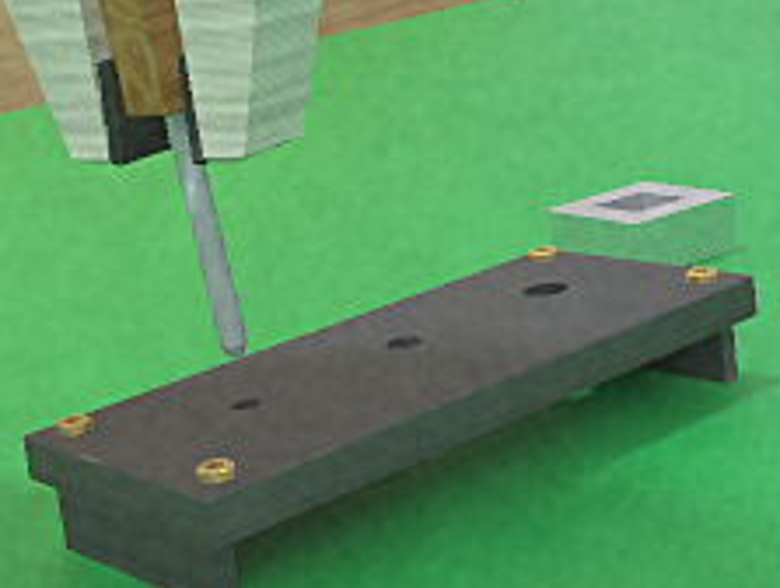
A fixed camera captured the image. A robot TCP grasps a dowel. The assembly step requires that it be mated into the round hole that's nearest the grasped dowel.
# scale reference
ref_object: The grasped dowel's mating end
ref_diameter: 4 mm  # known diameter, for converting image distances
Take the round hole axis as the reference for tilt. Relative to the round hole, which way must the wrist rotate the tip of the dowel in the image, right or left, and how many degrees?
Left, 5 degrees
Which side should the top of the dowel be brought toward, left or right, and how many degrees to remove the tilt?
Right, 5°
